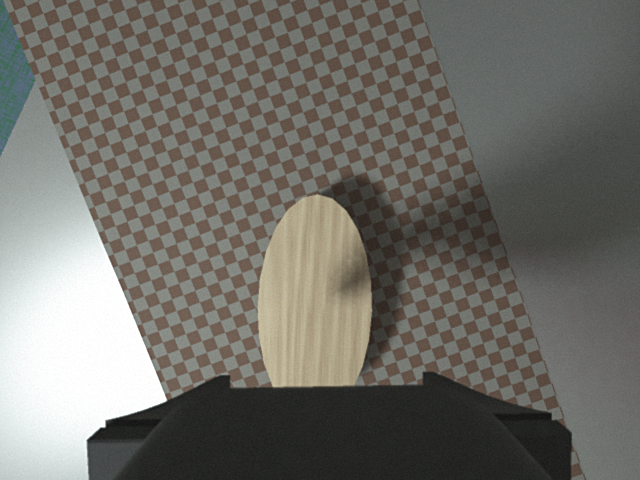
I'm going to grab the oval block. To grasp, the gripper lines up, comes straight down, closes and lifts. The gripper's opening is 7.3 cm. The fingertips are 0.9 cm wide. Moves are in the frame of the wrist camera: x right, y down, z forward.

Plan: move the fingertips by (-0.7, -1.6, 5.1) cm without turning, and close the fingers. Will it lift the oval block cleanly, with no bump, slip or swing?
No

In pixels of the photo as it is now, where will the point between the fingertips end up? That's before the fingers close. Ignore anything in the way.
(311, 312)
